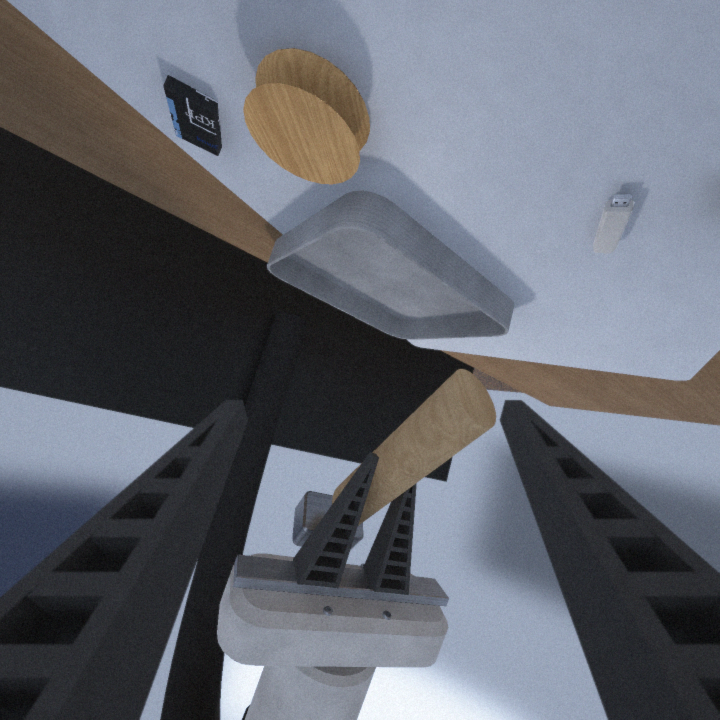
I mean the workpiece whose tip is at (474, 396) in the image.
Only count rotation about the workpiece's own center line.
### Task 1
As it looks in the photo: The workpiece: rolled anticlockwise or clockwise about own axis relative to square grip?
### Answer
Anticlockwise
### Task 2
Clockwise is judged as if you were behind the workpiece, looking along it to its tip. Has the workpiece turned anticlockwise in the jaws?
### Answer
No
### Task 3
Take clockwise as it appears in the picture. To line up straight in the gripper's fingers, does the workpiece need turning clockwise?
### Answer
Yes
